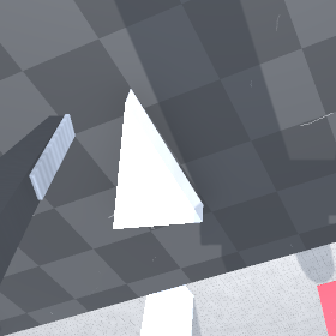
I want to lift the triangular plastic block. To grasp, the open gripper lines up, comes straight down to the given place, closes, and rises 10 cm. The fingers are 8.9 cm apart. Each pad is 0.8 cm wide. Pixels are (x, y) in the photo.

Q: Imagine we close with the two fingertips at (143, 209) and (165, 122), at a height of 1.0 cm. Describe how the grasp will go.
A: A finger hits the triangular plastic block on the way in.
